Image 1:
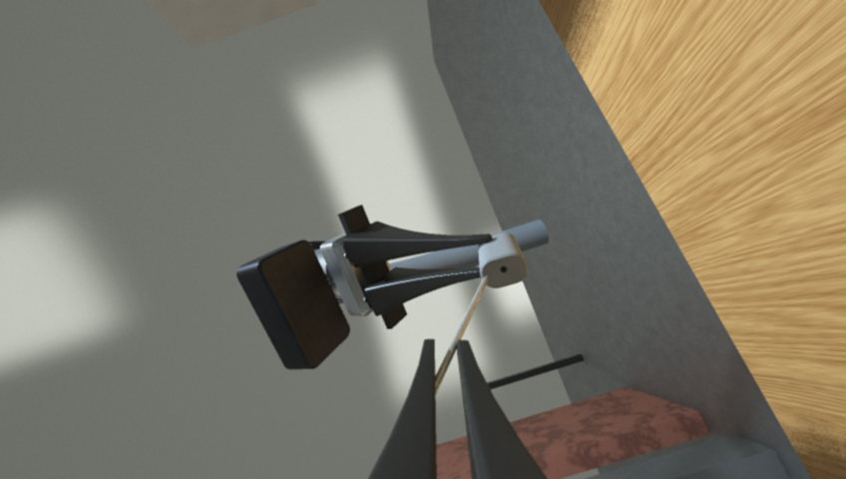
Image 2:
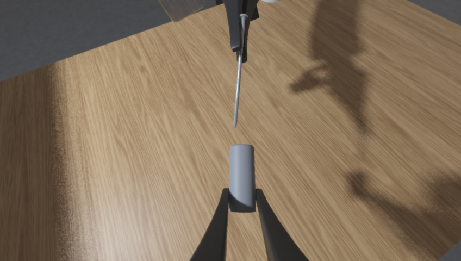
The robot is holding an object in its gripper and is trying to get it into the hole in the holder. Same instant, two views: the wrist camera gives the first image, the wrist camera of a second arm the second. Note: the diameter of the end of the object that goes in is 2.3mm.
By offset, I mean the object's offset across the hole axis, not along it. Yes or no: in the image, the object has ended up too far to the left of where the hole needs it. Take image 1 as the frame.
Yes

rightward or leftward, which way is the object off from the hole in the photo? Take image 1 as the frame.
leftward

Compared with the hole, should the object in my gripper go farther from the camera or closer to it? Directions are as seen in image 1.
It should go farther from the camera.

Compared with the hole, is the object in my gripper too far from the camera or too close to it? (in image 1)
It's too close to the camera.

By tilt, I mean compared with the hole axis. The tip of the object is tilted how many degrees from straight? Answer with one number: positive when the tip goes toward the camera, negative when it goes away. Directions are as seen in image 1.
+7°

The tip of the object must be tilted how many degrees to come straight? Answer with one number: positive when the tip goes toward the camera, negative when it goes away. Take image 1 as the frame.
-7°

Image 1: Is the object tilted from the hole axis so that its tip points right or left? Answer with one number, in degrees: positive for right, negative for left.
18

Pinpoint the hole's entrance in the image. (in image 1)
(503, 269)

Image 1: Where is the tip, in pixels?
(487, 275)

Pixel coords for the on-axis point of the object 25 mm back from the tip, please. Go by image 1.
(470, 311)

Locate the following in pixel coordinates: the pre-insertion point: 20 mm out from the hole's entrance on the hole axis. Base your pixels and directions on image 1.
(508, 288)

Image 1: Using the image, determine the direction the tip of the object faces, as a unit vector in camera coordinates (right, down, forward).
[0.40, -0.42, 0.81]

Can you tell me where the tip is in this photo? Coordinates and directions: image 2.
(234, 129)

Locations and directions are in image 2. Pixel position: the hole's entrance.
(240, 147)

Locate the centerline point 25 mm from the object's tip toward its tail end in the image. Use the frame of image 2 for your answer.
(238, 88)

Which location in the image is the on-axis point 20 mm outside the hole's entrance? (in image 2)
(239, 117)

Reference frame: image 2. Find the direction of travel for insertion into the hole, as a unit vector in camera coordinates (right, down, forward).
[-0.01, 0.95, -0.30]

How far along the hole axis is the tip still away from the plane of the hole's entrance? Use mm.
10 mm

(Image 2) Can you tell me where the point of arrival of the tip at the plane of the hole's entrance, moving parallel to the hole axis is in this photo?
(234, 145)

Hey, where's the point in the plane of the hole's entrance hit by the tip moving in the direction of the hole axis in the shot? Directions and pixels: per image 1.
(486, 267)
